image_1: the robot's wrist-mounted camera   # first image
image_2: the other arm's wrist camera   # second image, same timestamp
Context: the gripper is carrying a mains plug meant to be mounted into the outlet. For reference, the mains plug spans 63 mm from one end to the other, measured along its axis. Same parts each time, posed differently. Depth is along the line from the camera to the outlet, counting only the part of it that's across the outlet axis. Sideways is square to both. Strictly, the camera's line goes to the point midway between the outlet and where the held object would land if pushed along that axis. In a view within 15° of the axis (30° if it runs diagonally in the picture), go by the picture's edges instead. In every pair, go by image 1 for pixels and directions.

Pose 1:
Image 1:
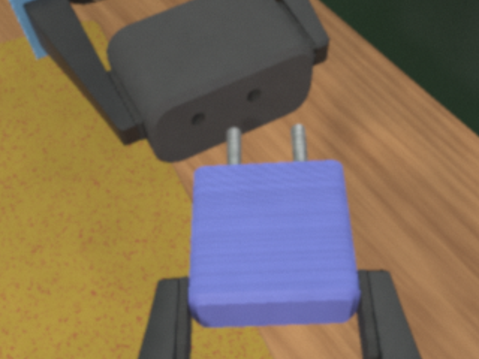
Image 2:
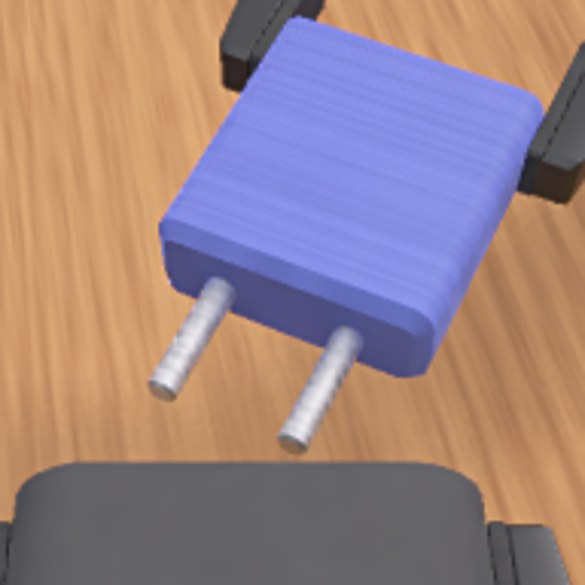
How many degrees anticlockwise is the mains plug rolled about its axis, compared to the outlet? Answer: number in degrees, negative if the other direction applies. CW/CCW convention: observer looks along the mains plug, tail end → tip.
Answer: 0
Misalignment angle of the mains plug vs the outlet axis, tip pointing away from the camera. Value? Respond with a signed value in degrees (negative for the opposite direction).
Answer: 18
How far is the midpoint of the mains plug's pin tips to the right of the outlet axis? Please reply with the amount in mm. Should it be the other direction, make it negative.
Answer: 6.0
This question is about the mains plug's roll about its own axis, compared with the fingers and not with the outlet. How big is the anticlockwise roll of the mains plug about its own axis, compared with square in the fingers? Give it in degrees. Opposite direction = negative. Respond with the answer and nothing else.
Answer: 0

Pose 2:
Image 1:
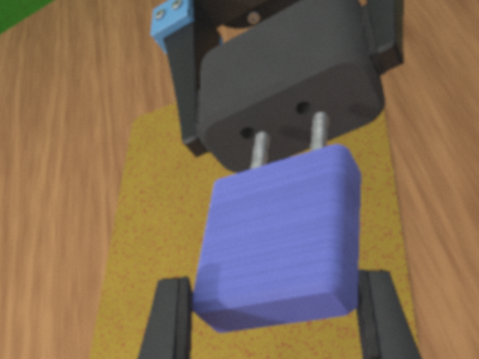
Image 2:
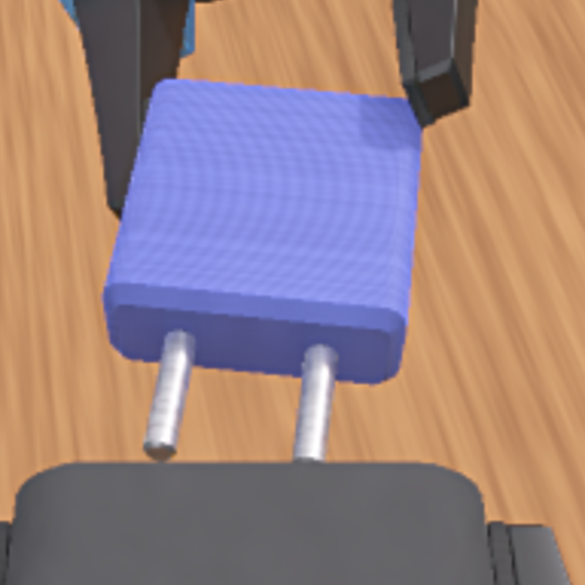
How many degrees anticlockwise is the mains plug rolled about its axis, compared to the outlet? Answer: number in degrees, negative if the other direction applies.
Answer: 0
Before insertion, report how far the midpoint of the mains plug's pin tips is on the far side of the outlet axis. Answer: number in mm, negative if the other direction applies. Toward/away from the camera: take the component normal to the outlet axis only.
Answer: -2.7
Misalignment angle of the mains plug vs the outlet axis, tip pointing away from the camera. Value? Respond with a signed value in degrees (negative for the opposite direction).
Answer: -1
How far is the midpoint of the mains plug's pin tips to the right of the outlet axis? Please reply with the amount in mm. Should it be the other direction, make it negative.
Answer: 4.7
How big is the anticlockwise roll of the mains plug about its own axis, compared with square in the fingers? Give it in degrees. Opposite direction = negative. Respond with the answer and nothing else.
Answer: 27

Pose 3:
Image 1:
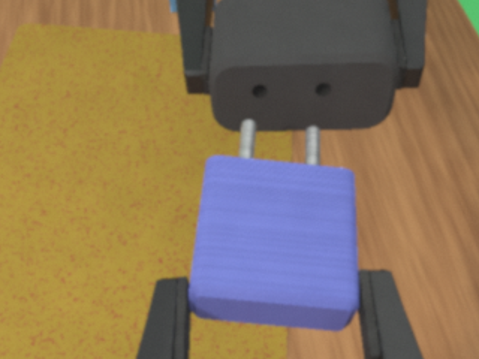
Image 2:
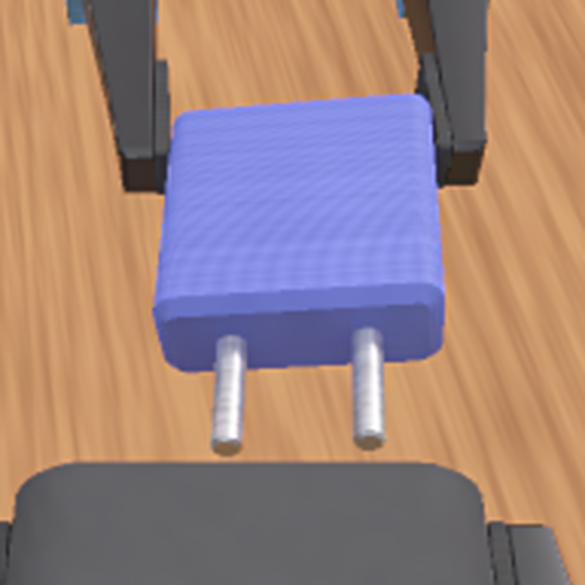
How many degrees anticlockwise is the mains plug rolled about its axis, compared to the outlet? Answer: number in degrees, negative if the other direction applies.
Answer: -7
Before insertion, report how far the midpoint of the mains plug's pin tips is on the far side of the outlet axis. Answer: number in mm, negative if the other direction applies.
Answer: 3.5
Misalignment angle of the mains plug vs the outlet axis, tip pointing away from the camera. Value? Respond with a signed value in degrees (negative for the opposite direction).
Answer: 0
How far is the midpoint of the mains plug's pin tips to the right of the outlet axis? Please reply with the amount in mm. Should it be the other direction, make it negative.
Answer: -3.3
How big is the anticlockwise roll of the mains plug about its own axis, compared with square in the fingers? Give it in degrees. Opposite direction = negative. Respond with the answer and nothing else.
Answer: -7

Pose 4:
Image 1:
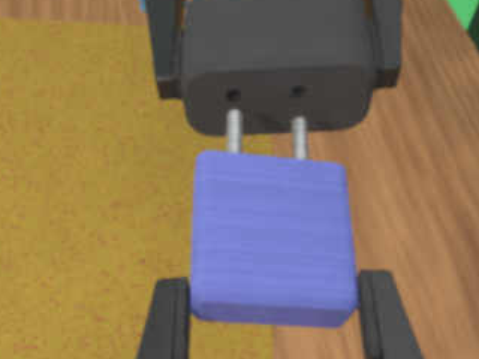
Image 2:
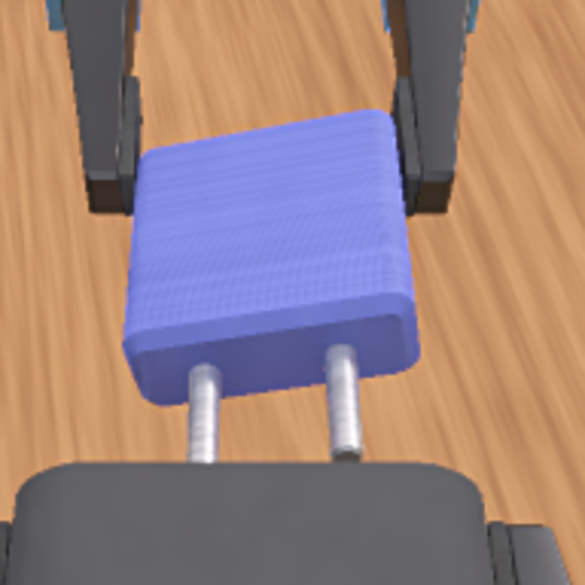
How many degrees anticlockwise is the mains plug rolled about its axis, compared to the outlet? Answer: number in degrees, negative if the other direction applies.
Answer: -12
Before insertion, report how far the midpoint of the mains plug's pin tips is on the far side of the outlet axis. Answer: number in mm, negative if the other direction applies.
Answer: 2.2
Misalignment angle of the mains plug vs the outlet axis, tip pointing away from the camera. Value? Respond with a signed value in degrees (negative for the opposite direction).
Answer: -3
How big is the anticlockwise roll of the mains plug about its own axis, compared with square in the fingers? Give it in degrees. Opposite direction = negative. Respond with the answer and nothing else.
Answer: -12

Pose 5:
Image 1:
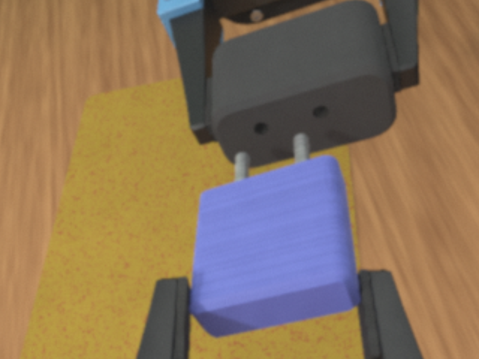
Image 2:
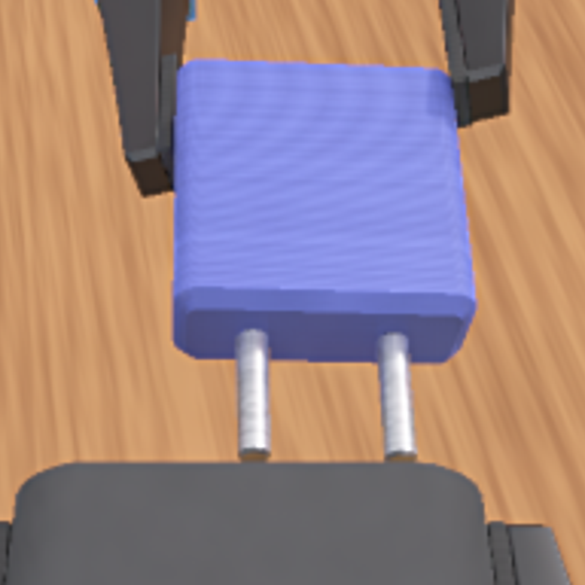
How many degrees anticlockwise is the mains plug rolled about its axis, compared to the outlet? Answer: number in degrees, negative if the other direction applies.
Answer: 3
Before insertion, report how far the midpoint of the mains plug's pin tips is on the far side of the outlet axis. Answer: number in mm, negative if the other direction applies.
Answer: 3.0
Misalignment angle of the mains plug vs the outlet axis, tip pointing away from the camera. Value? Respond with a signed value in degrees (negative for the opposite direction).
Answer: 7
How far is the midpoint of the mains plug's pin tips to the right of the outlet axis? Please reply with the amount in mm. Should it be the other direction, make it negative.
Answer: -6.4
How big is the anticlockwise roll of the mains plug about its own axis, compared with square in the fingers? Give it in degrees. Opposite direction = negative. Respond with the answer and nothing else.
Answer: 19

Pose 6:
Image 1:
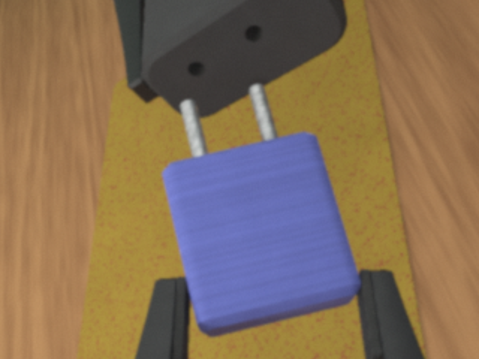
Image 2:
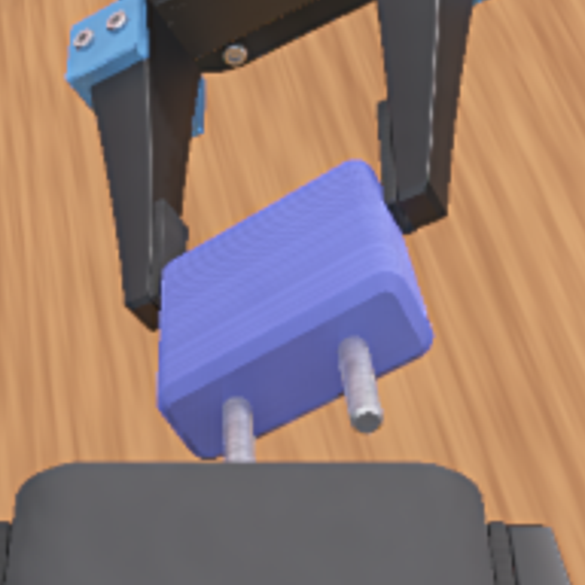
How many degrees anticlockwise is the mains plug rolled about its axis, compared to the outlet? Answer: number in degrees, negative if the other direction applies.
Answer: -30
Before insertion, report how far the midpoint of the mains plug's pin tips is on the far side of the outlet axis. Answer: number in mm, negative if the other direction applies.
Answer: 5.3
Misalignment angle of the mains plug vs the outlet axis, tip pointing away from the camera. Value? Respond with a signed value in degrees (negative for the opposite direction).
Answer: -14
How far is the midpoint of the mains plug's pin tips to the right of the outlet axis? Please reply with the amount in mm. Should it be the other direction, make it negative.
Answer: -1.2
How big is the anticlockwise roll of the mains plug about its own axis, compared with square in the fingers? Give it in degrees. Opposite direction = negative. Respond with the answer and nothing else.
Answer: -2
